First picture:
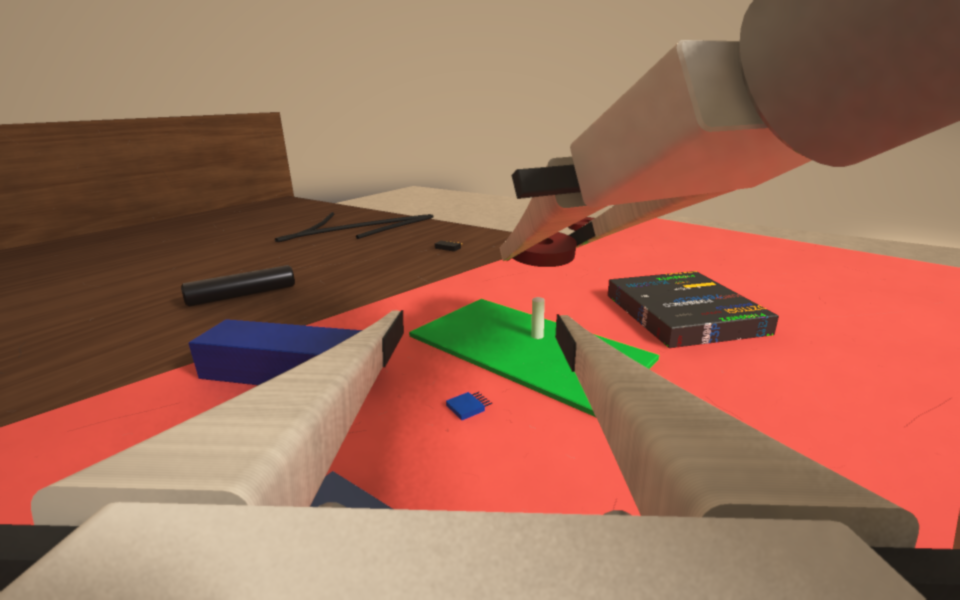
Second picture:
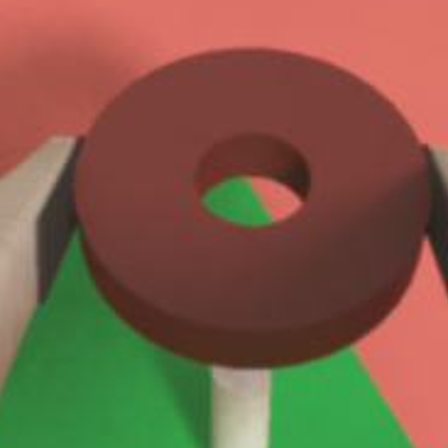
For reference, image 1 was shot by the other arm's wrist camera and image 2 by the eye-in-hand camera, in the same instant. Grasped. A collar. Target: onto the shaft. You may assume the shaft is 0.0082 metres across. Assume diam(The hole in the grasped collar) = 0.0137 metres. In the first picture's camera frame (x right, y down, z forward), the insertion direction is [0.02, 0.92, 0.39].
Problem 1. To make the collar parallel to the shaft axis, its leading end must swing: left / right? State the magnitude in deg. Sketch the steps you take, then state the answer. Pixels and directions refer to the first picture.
Leading end at (541, 253)
10 mm back along its center line: (542, 238)
If it were straight, that would be at (541, 238)
The difference has a component of 0.9 px right
At about 1.62 px/mm, that's 0.9 / 1.62 = 0.6 mm
Its upper end leans asin(0.6 / 10) = 3° that way, so its leading end points left
Answer: 3° right
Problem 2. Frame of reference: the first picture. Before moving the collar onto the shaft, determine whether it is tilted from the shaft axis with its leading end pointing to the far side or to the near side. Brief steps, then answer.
If it were straight, the collar would be seen about 72° from end-on
It's seen about 68° from end-on
Its upper end leans 72 - 68 = 4° to the near side, so its leading end points to the far side
Answer: Far side
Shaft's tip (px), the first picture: (538, 299)
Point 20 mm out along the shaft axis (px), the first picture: (539, 270)
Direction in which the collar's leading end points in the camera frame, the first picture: [-0.02, 0.88, 0.47]
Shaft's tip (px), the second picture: (241, 368)
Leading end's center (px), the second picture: (251, 221)
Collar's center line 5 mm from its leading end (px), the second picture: (252, 196)
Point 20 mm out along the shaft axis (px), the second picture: (243, 276)
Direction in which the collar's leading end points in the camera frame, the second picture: [-0.03, 0.65, 0.76]
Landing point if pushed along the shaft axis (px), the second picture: (247, 371)
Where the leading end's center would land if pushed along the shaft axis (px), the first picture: (539, 299)
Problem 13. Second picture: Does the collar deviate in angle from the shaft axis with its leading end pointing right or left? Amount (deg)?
1° left
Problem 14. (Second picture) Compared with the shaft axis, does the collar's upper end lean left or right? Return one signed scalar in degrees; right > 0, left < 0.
+1
